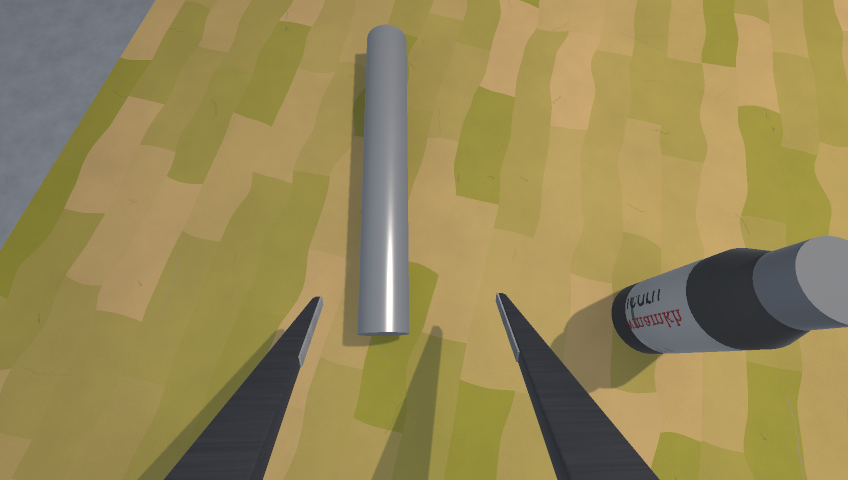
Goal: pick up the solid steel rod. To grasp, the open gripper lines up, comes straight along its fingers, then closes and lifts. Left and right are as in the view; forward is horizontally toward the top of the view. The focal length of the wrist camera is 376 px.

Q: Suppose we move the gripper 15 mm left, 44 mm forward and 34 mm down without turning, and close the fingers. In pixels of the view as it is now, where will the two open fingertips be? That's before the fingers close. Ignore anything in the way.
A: (315, 230) and (451, 228)

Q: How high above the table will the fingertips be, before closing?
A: 14 mm

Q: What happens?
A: It swings in the fingers, since they grip too far from its center of mass.

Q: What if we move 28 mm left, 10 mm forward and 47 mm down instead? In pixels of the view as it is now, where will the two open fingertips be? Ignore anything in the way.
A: (294, 295) and (429, 292)

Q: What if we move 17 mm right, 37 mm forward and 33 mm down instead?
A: (373, 242) and (510, 240)

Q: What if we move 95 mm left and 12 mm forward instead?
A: (108, 272) and (282, 269)

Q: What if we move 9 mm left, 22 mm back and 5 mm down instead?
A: (300, 352) and (476, 348)
